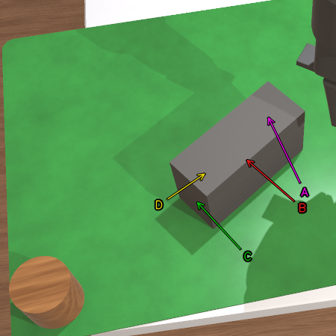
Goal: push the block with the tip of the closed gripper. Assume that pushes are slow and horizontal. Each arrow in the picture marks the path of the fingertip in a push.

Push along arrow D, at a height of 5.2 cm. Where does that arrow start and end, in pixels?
From (167, 199) to (204, 174)

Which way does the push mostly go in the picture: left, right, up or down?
right

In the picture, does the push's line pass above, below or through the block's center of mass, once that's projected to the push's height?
Through it

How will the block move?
It slides along with almost no turn.
